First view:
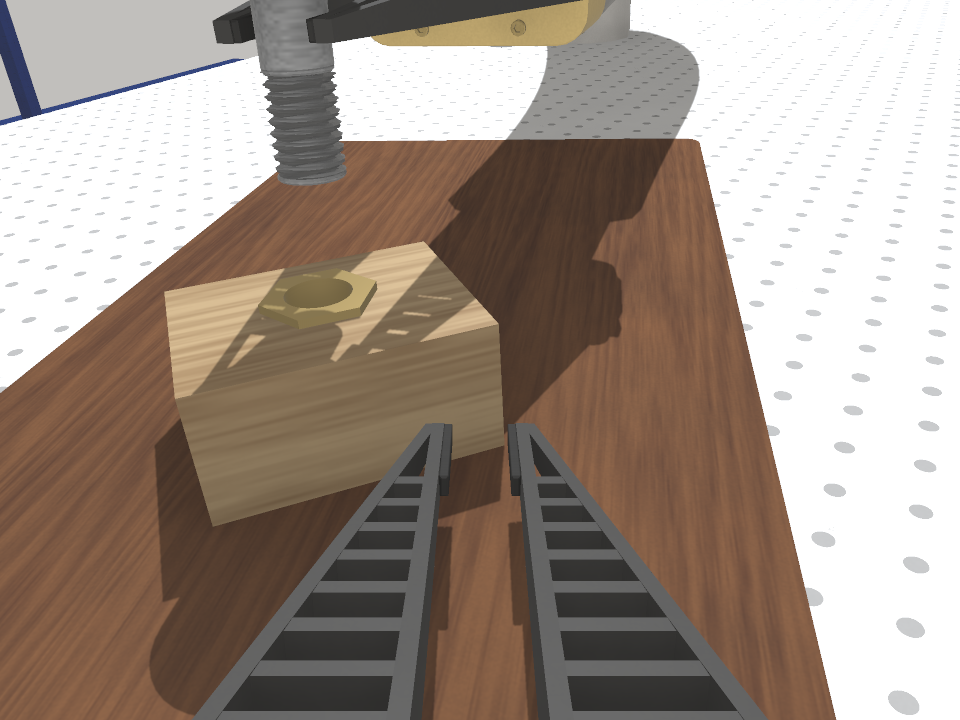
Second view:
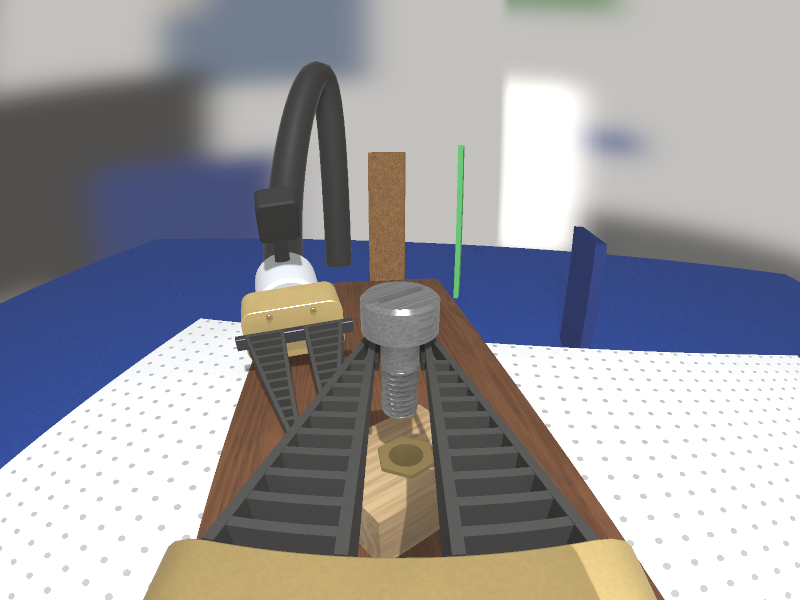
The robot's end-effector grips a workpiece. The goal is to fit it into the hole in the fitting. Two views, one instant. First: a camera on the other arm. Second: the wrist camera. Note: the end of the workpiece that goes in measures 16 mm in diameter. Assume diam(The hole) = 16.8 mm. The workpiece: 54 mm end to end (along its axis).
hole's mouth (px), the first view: (318, 292)
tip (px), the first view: (312, 177)
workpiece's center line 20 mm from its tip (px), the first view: (300, 84)
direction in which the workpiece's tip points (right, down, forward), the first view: [0.04, 0.89, 0.46]
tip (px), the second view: (399, 408)
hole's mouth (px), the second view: (406, 454)
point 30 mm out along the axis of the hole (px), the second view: (406, 404)
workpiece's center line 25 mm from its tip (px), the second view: (399, 360)
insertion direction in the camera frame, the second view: [0.00, 0.94, 0.35]
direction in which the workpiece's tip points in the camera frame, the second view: [0.00, 0.92, 0.40]
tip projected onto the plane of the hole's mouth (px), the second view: (399, 456)
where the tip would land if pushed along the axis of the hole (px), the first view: (331, 291)
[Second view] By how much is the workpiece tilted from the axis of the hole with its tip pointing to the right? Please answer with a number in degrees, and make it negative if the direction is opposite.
0
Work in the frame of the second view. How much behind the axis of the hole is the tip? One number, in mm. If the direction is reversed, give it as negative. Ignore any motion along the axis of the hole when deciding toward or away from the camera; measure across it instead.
-1
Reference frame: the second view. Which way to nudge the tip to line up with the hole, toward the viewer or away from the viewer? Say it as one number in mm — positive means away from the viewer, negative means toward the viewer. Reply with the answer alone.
1
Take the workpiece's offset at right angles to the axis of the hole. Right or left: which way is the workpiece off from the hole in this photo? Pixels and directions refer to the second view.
It's off to the left.
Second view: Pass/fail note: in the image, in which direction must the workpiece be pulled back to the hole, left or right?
Right
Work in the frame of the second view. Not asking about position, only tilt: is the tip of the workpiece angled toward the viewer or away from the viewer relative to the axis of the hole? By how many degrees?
3° away
